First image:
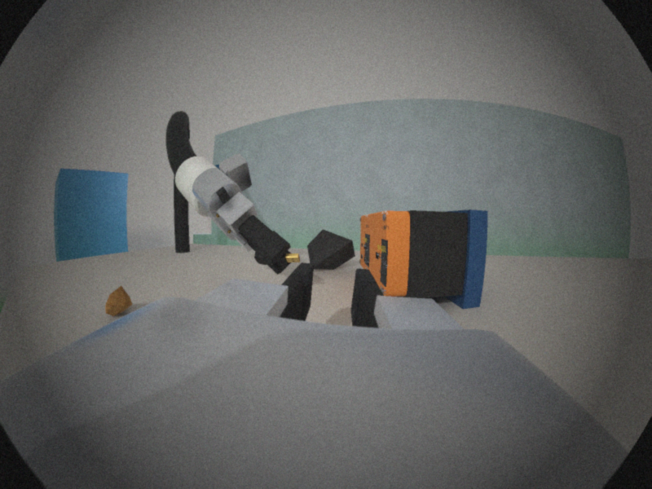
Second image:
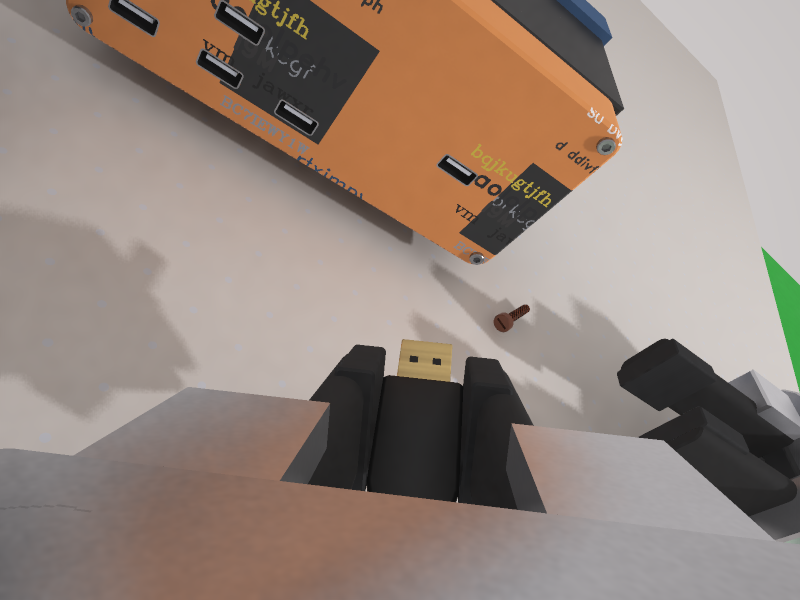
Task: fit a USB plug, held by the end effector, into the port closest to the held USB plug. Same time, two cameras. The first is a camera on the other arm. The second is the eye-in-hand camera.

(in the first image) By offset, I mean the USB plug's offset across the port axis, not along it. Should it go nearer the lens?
Yes
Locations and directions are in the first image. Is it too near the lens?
No
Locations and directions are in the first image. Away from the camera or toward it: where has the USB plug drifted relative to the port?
Away from it
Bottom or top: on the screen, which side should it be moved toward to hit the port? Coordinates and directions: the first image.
top
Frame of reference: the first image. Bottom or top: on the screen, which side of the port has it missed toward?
bottom
